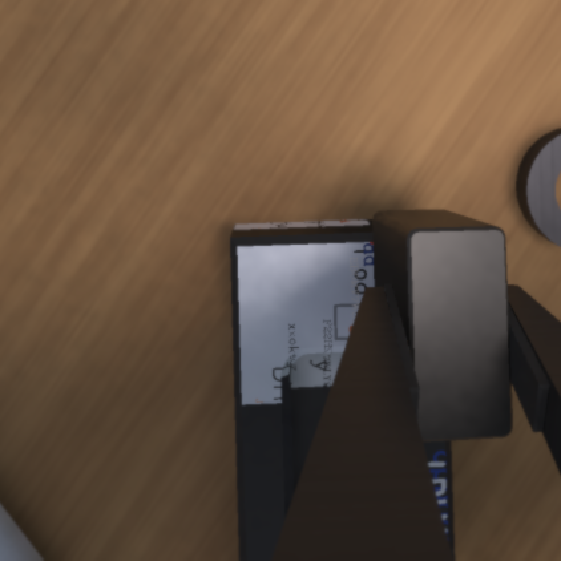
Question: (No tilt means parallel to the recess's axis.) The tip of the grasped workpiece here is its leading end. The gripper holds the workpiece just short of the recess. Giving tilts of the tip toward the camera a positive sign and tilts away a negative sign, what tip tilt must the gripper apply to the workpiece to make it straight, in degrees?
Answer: +3°

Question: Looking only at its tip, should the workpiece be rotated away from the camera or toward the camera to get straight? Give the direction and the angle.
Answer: Toward the camera, 3°

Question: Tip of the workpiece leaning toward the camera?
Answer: No

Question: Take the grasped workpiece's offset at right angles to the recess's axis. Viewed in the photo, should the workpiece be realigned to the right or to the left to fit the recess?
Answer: Left

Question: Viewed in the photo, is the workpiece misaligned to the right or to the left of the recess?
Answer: Right

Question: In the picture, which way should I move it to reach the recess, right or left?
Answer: left

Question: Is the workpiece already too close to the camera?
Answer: Yes

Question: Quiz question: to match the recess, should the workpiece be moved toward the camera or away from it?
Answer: Away from it

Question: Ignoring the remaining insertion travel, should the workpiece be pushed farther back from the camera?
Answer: Yes.

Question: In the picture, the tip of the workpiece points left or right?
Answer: left

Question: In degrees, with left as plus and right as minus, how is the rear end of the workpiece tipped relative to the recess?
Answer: -5°

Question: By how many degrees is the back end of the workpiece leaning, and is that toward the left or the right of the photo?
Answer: 5°, toward the right.
